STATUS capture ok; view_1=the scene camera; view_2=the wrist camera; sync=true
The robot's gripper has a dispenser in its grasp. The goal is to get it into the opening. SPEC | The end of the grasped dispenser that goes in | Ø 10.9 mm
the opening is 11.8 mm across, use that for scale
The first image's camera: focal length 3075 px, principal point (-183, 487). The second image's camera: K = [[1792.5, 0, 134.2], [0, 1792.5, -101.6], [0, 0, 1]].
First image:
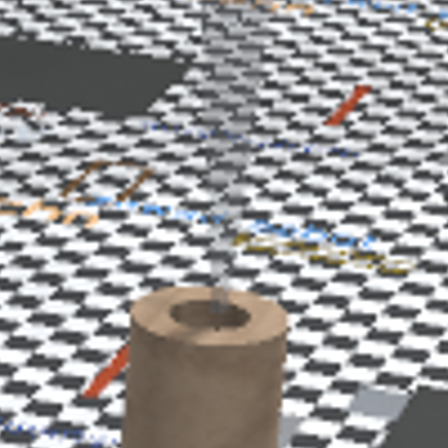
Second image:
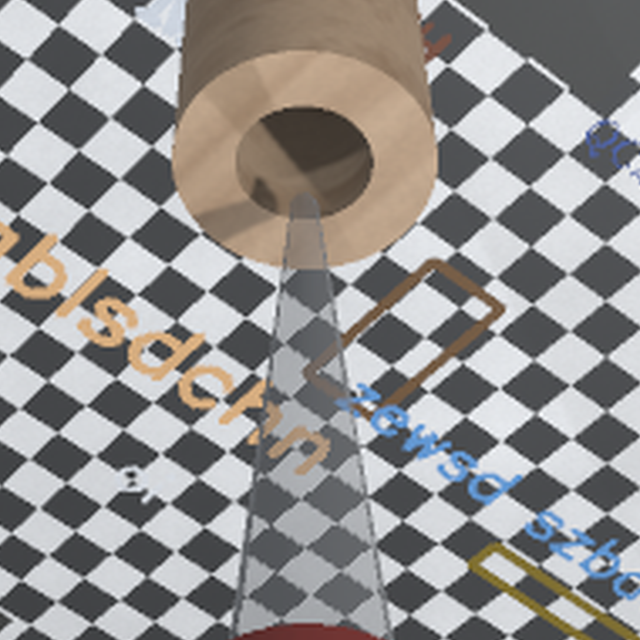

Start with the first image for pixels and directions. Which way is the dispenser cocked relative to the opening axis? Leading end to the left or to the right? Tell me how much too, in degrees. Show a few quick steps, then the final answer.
Leading end at (219, 310)
30 mm back along its center line: (230, 105)
If it were straight, that would be at (235, 109)
The difference has a component of 5.5 px to the left
At about 7.28 px/mm, that's 5.5 / 7.28 = 0.8 mm
Its back end leans asin(0.8 / 30) = 2° that way, so its leading end points to the right
Final answer: 2 deg right
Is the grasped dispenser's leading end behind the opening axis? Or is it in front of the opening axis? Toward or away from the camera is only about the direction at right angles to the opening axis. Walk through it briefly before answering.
The first image: leading end at (219, 310), opening at (209, 314)
The second image: leading end at (304, 203), opening at (304, 163)
Let g be the gap along the axis, d the offset away from the first image's camera, and s the offset to the right in the first image
s ≈ 1.2 mm
In the first image it looks 0.7 mm out along the axis: 0.93 g + 0.37 d = 0.7
In the second image it looks 3.3 mm out along the axis: 0.58 g - 0.73 d + 0.37 s = 3.3
Solving: g = 1.8 mm, d = -2.5 mm
Final answer: In front
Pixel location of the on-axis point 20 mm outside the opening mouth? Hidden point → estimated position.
(220, 182)
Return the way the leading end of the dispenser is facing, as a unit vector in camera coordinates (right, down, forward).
[0.00, 0.92, 0.38]
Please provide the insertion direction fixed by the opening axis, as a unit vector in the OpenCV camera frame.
[-0.02, 0.90, 0.43]
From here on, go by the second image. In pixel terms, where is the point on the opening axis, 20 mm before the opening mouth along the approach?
(306, 318)
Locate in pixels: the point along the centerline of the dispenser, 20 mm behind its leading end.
(306, 351)
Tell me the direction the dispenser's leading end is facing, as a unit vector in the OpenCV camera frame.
[0.08, -0.40, 0.91]
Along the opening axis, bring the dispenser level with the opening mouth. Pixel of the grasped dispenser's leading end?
(304, 191)
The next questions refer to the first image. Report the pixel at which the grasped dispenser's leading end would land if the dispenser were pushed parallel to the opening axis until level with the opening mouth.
(218, 322)
